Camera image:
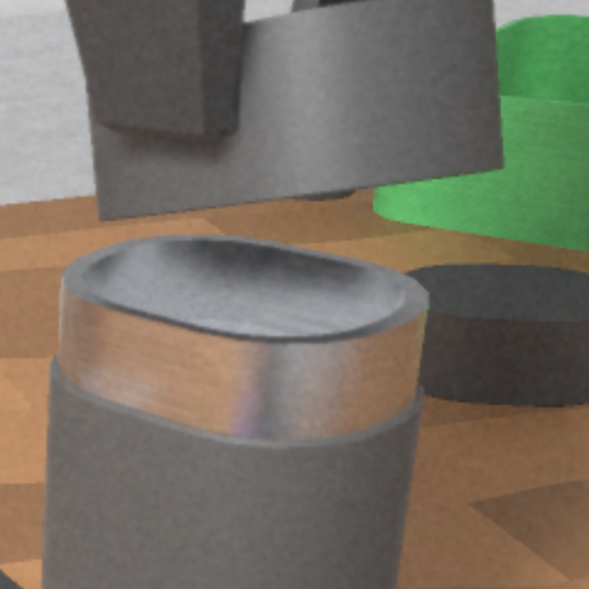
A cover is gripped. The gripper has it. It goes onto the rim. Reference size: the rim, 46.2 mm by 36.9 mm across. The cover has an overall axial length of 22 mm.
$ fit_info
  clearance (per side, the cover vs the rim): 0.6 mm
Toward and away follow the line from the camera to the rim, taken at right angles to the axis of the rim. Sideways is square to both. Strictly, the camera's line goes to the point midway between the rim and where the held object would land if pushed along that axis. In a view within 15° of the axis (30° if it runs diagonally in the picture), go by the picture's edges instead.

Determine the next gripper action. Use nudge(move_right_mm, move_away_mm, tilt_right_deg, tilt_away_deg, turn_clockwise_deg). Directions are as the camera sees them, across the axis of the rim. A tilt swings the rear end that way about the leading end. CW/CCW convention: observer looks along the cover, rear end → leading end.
nudge(-5.6, -5.1, 10, -16, 0)

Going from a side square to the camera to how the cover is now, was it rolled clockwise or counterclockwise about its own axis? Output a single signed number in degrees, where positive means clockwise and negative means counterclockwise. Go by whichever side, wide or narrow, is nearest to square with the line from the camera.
+31.9

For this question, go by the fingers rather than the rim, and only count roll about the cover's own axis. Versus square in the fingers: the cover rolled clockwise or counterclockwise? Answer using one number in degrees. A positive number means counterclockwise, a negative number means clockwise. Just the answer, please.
+1.2

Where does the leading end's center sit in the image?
[291, 196]

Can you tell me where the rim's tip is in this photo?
[237, 284]

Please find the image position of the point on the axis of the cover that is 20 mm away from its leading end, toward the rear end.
[279, 43]

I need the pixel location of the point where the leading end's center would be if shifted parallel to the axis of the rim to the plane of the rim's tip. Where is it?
[283, 273]

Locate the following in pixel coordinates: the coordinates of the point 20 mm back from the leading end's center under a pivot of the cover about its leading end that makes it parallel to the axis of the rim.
[307, 43]
